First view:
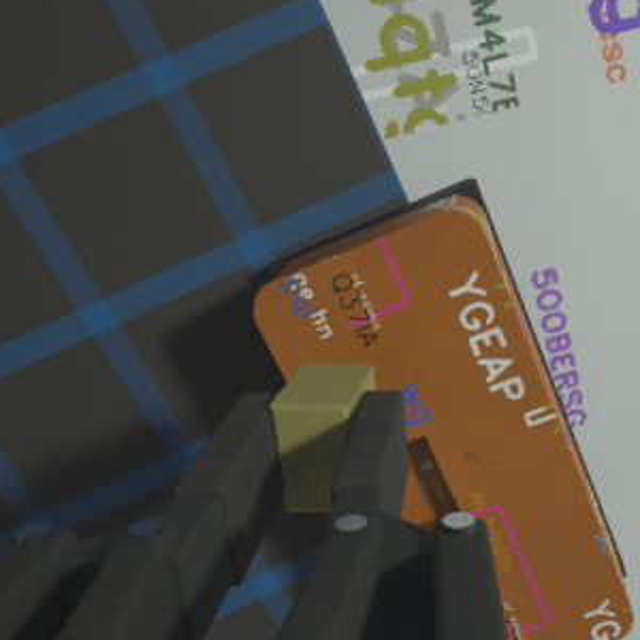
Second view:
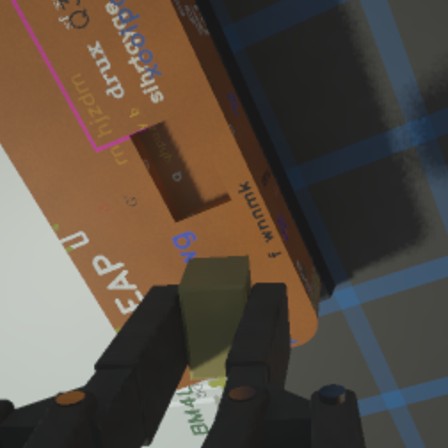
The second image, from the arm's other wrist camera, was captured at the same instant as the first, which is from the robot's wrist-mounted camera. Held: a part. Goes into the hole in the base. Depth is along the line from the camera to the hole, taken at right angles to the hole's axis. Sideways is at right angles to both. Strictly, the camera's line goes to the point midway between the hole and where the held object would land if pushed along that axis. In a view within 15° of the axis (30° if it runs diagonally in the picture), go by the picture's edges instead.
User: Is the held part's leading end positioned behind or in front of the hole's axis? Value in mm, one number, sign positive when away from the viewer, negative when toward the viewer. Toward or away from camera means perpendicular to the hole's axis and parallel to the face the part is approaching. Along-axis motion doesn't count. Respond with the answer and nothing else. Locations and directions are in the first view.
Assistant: -25
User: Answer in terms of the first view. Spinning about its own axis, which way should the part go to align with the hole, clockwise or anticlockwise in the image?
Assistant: It should go anticlockwise.
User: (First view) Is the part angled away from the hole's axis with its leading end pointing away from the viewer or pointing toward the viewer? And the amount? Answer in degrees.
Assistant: 4 degrees toward
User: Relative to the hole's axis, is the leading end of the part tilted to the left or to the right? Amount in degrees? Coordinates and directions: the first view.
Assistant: 4 degrees right
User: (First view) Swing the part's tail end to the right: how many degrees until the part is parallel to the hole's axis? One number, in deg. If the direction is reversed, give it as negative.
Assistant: 4
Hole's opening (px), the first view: (413, 489)
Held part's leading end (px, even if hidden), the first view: (345, 412)
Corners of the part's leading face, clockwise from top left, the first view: (309, 365), (370, 366), (379, 457), (320, 456)
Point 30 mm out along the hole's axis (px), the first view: (403, 546)
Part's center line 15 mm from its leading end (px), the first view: (327, 440)
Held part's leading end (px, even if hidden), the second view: (223, 298)
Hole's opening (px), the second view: (181, 168)
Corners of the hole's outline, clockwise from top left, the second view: (129, 135), (188, 110), (231, 200), (175, 223)
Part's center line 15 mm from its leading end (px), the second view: (220, 318)
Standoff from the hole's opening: 22 mm
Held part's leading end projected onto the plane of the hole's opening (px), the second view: (235, 270)
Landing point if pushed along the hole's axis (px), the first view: (358, 381)
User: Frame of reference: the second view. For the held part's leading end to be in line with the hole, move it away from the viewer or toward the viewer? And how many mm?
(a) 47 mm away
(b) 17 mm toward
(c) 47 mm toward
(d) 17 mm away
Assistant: b
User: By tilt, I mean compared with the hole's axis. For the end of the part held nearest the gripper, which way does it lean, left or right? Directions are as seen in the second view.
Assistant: right
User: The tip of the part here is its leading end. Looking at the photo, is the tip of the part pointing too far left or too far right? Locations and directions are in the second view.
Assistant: It's pointing too far left.
